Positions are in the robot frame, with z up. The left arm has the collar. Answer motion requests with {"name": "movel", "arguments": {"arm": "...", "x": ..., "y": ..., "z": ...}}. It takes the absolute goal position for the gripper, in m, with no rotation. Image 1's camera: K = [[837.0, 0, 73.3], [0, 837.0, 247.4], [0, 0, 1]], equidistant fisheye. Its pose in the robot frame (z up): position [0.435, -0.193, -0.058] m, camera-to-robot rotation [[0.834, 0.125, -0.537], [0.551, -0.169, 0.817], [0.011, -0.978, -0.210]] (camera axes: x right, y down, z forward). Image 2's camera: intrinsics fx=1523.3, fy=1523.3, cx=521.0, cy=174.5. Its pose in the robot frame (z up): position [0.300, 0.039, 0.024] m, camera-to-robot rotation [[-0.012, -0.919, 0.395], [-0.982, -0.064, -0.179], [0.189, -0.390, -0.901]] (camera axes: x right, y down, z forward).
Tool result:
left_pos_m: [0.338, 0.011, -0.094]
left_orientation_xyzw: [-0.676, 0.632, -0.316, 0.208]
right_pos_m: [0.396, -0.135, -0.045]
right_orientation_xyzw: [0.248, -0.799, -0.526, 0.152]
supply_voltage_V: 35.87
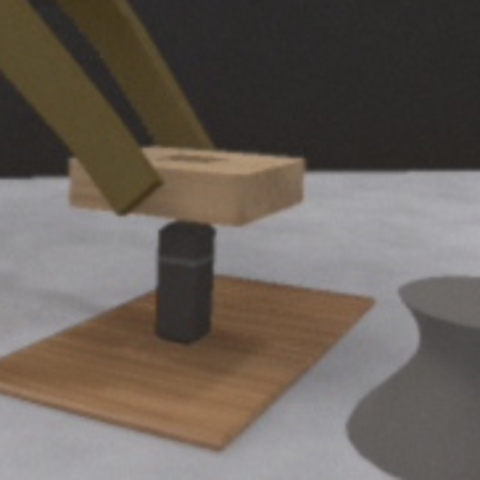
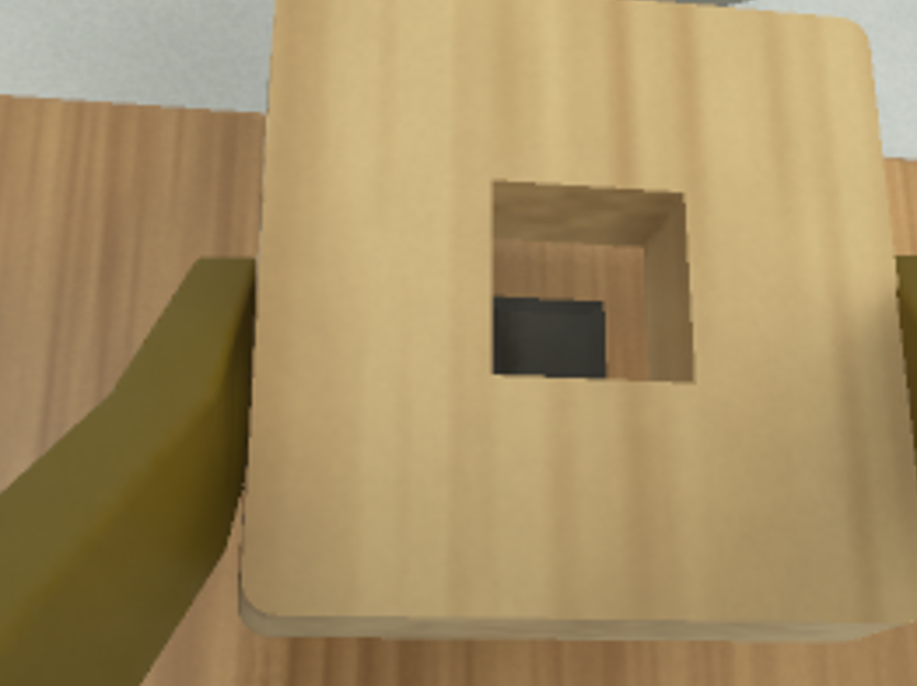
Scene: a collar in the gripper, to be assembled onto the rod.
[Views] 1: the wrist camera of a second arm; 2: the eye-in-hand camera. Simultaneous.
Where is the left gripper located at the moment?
[0.338, 0.011, -0.094]
